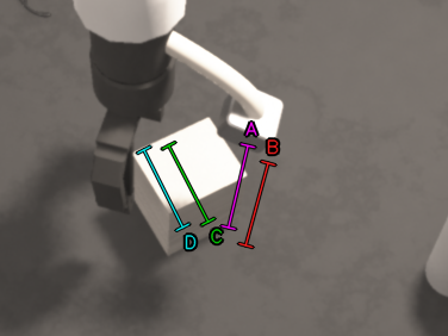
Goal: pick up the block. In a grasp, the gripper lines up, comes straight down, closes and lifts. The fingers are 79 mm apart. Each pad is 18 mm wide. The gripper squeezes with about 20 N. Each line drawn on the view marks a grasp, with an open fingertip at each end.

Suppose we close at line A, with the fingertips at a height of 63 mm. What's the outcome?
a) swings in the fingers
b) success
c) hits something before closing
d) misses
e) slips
e
